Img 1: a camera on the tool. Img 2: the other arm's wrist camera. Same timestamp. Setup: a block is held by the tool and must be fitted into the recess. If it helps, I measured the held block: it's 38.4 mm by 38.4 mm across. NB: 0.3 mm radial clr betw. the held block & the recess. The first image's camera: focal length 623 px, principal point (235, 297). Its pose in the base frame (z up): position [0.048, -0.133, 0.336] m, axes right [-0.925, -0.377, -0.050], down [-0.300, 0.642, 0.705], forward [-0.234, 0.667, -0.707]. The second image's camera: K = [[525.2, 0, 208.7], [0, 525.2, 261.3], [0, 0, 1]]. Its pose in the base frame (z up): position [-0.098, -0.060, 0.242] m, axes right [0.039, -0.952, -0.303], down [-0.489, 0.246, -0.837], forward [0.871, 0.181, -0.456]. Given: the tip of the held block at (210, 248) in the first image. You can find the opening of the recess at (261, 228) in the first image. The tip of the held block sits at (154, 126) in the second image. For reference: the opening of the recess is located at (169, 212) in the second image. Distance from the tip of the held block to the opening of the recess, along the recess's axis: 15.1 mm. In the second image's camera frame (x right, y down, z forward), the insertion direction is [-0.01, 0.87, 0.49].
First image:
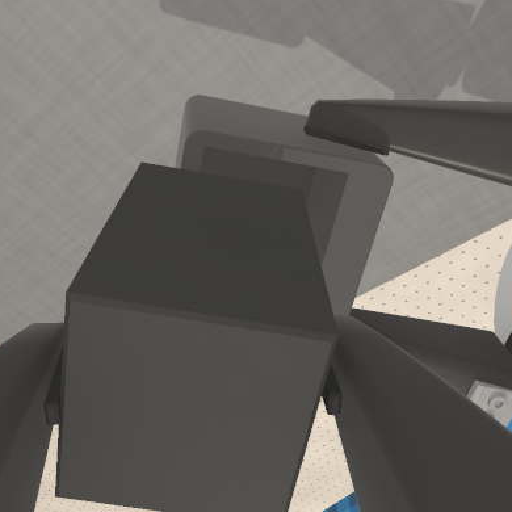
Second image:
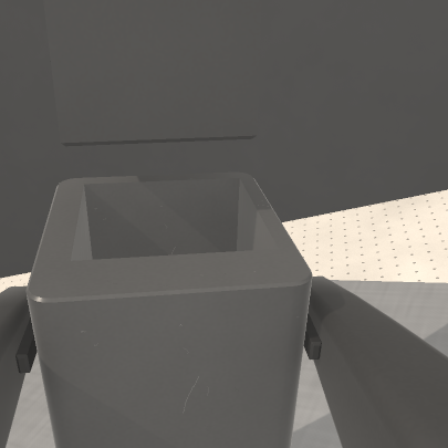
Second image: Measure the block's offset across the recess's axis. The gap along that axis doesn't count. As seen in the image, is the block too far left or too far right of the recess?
Too far left

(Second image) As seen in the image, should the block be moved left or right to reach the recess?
Right

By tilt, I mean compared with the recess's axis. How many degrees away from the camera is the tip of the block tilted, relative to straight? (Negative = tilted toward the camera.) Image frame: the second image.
-5.2°

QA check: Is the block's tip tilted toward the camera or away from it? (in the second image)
The tip is tilted 5.2° toward the camera.

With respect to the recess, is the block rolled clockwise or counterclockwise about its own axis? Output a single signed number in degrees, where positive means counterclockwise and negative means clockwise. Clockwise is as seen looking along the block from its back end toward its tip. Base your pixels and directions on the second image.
1.8

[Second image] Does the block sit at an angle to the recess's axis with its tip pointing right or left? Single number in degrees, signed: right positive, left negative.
0.4

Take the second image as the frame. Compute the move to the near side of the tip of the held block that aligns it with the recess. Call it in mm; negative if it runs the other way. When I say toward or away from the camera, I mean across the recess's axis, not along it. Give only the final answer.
14.5

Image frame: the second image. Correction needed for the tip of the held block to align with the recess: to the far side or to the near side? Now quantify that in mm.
near side, 14.5 mm

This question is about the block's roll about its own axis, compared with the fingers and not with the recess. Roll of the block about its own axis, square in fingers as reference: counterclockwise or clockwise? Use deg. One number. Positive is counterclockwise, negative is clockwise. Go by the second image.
-9.3
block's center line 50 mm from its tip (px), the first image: (195, 355)
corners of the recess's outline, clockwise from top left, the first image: (204, 146), (349, 173), (311, 300), (180, 280)
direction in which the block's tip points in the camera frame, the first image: [0.02, -0.46, 0.89]
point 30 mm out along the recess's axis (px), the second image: (165, 68)
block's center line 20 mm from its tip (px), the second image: (149, 31)
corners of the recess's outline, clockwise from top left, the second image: (84, 184), (239, 177), (278, 248), (70, 260)
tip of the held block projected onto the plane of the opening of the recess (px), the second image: (156, 188)
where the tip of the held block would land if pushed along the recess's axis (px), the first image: (208, 226)

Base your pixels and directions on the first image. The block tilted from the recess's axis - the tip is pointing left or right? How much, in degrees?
right, 4.9°
